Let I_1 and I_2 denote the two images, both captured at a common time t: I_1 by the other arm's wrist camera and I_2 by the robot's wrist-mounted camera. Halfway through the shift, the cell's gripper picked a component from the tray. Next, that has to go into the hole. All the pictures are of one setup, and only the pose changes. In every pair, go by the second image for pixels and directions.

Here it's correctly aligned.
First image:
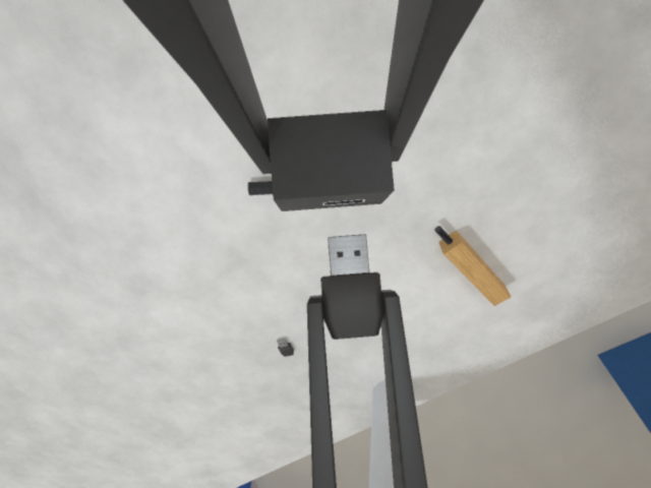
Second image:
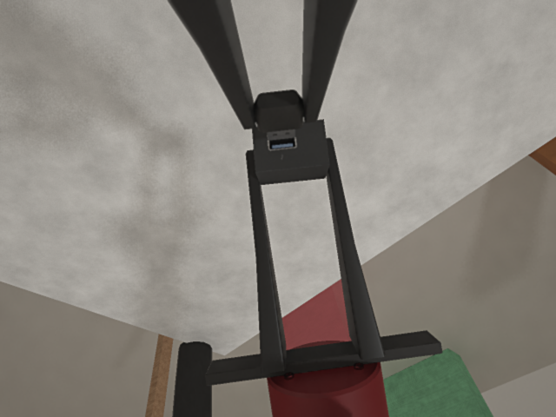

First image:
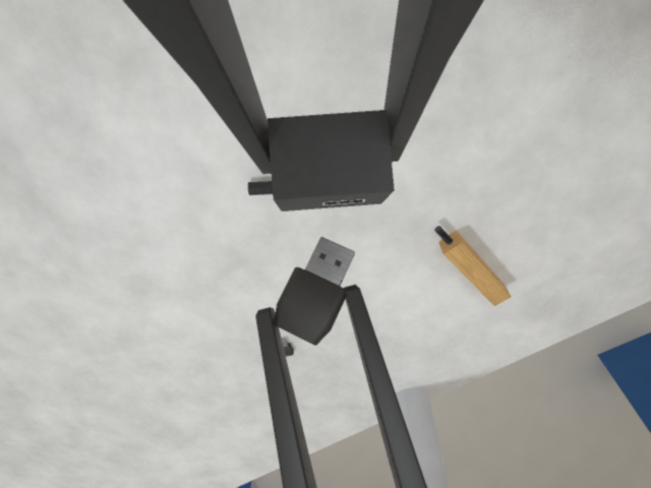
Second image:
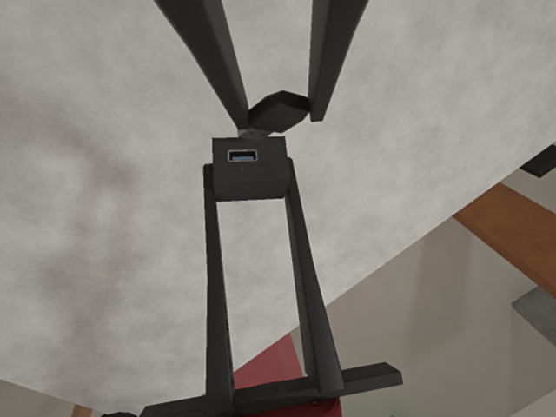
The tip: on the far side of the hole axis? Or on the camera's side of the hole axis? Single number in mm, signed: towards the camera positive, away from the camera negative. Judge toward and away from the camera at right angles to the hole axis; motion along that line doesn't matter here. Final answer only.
-3
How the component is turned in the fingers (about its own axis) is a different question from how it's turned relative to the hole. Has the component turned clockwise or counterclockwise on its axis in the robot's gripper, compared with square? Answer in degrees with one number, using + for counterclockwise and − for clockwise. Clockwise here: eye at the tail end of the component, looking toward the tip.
3
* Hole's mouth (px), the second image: (242, 155)
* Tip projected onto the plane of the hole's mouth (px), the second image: (248, 149)
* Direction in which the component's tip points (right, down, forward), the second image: [-0.61, 0.22, 0.76]

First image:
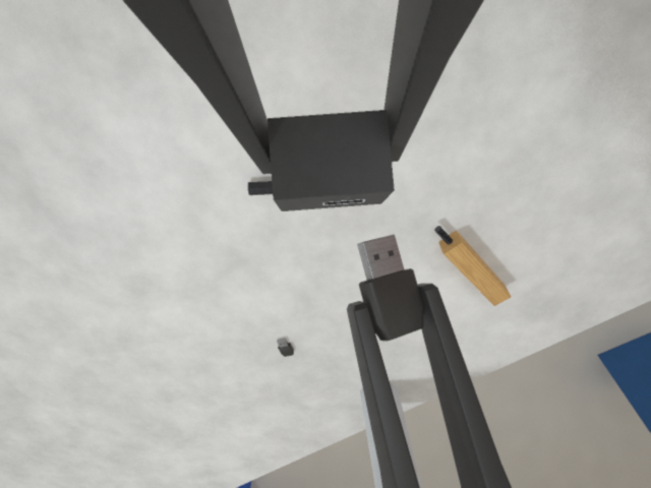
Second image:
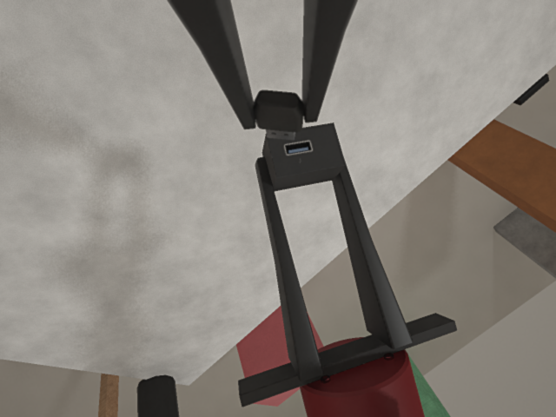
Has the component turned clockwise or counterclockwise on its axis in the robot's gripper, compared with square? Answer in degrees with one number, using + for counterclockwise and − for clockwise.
-13
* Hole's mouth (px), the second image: (298, 147)
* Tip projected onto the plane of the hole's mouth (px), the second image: (277, 145)
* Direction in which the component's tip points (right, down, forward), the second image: [0.05, 0.20, 0.98]

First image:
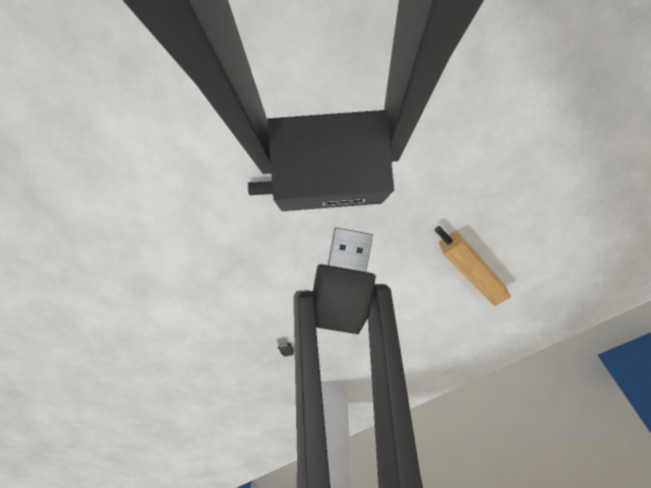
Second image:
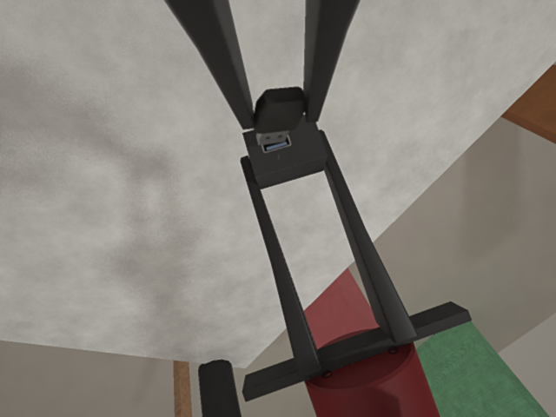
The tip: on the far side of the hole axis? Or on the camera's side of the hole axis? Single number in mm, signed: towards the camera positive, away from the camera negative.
1
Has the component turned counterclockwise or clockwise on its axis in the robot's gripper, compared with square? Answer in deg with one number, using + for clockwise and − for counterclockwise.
-9
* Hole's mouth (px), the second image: (276, 143)
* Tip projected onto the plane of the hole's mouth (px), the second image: (272, 146)
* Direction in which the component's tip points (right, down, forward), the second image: [-0.18, 0.32, 0.93]
